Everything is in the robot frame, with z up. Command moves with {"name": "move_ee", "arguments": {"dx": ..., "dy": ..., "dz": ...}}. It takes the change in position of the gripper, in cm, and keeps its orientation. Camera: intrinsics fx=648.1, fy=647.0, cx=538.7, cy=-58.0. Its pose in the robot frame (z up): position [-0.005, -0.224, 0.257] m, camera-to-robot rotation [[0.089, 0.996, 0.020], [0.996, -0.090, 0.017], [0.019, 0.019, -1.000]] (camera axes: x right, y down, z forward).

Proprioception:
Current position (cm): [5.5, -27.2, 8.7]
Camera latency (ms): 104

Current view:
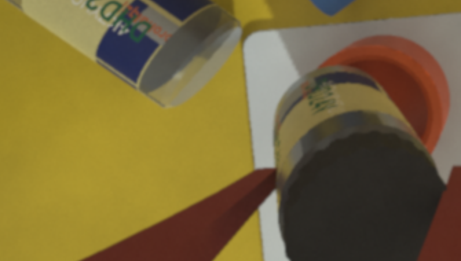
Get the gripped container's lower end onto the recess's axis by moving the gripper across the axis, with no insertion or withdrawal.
{"name": "move_ee", "arguments": {"dx": 0.2, "dy": 1.1, "dz": 0.0}}
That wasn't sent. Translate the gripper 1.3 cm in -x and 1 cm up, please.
{"name": "move_ee", "arguments": {"dx": -1.3, "dy": 0.0, "dz": 1.0}}
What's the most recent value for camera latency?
104 ms
